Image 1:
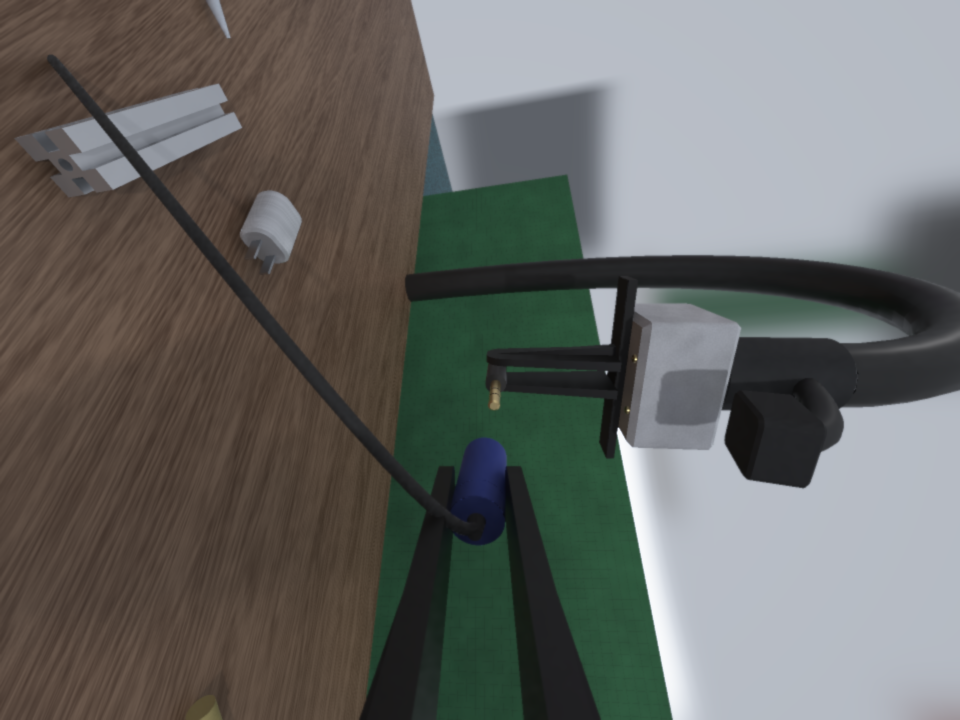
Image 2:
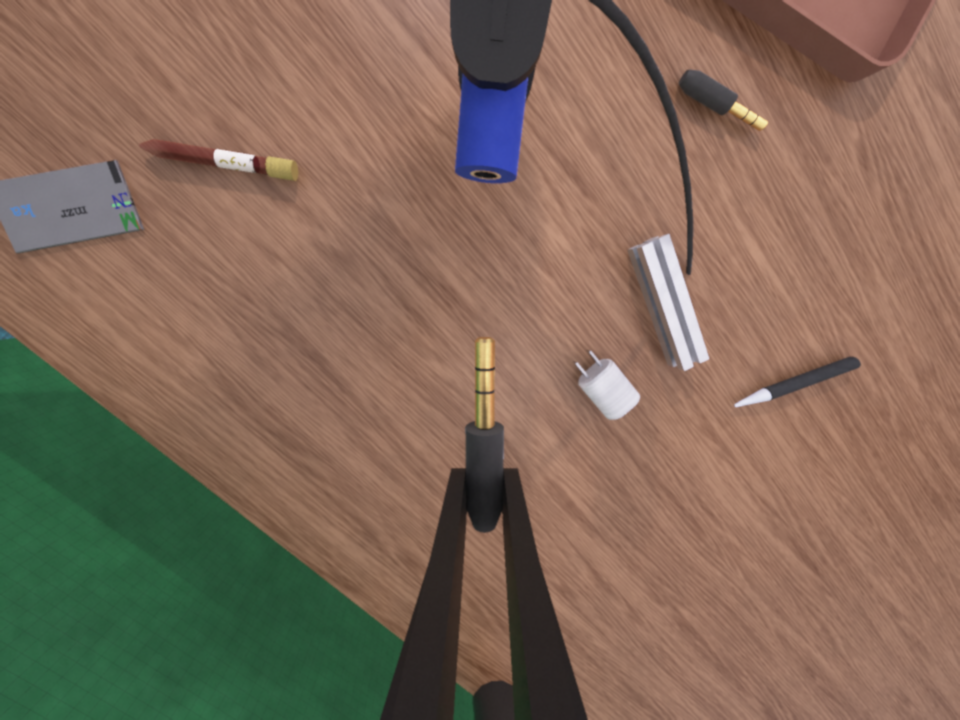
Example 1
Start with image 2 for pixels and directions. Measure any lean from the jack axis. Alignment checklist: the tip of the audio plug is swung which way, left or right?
left

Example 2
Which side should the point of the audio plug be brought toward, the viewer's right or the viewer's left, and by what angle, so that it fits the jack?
The viewer's right, 6°

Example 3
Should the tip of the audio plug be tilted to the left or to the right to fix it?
The tip should be tilted to the right.

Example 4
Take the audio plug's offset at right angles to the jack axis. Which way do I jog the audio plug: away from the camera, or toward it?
away

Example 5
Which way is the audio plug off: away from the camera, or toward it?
toward

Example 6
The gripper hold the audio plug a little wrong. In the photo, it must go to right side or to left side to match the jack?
Left side
